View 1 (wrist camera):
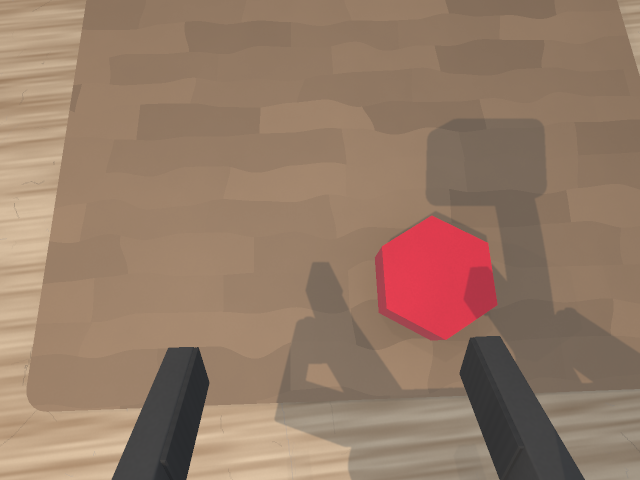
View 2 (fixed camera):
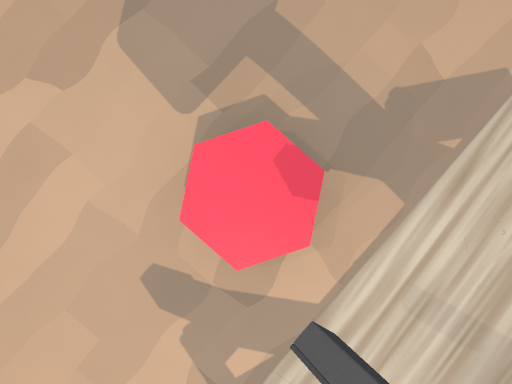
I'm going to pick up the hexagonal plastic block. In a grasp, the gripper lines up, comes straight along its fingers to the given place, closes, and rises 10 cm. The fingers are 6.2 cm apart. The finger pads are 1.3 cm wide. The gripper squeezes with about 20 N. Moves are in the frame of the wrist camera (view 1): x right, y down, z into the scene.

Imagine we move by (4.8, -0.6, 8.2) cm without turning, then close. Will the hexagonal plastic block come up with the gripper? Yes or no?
Yes

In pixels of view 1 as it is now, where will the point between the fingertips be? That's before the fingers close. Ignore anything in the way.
(434, 289)

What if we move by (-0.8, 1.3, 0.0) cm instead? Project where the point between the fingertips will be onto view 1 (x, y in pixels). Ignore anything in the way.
(300, 416)

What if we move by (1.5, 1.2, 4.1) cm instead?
(374, 358)

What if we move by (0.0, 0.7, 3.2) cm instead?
(330, 349)

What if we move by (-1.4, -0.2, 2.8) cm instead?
(285, 325)

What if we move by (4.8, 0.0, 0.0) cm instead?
(534, 360)

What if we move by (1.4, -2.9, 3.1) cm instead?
(373, 239)
